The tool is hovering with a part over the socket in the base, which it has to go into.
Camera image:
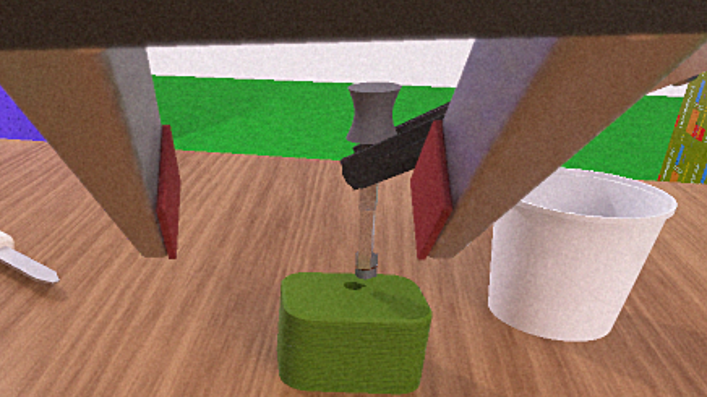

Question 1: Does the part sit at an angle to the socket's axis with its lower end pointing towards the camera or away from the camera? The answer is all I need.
Away
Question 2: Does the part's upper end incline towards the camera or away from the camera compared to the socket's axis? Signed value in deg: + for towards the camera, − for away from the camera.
2
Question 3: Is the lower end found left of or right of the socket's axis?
Right
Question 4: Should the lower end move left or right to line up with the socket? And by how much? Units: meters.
Left, 0.0034 m
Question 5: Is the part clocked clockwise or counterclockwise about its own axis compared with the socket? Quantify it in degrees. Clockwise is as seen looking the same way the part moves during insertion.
Can't tell exactly from this view: somewhere between 27 degrees clockwise and 9 degrees counterclockwise. A closer look or another angle would help.
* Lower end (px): (364, 275)
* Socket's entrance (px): (353, 285)
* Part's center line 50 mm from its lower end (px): (372, 132)
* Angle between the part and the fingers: 62 degrees
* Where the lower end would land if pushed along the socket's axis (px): (362, 287)
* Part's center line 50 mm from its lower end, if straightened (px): (382, 131)
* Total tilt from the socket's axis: 4 degrees
